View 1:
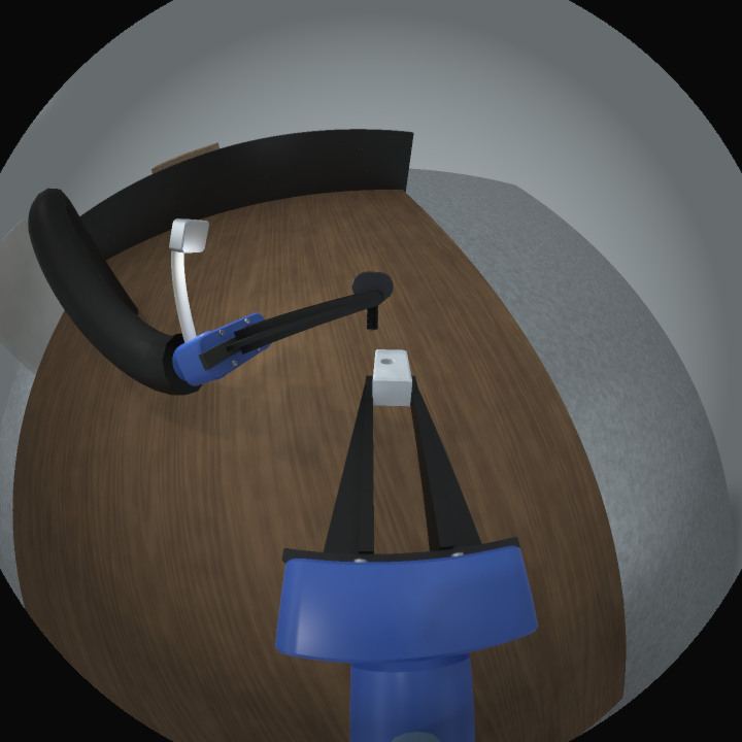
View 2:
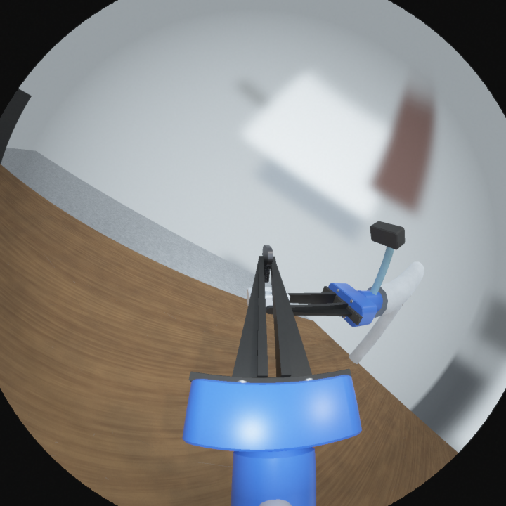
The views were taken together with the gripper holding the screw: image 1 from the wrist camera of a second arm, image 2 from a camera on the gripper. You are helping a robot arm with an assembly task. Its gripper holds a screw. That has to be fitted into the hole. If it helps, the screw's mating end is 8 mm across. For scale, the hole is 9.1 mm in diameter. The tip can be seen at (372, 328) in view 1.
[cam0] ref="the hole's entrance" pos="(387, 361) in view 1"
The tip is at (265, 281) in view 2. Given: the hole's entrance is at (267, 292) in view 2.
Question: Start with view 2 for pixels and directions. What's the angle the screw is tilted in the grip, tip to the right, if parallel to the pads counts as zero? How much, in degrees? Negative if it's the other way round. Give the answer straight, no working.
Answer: -1.1
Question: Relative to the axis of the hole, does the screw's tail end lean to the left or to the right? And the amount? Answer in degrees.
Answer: 1.2° left
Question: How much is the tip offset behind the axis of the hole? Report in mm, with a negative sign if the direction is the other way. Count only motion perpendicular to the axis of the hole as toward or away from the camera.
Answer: -12.2
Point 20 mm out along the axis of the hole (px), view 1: (388, 332)
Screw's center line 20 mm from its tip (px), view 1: (372, 298)
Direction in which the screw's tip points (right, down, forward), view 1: [-0.01, 0.90, 0.44]
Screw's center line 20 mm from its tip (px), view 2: (266, 262)
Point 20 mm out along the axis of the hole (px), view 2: (269, 276)
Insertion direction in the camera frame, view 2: [-0.07, 0.96, 0.28]
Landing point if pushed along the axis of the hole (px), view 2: (263, 297)
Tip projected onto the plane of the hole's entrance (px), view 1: (371, 356)
